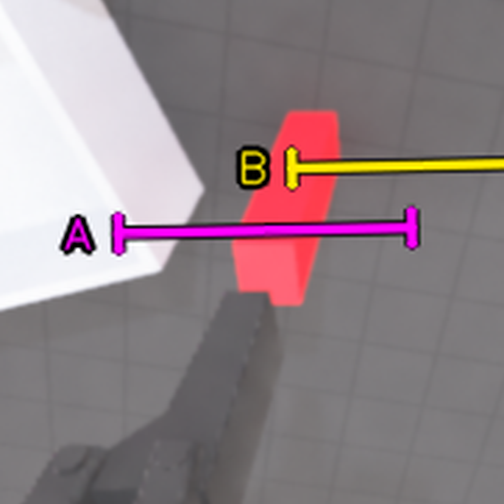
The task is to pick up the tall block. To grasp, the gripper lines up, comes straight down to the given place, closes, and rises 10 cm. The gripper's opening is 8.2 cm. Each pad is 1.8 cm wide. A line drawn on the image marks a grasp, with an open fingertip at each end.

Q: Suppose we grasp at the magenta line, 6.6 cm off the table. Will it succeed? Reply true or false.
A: true
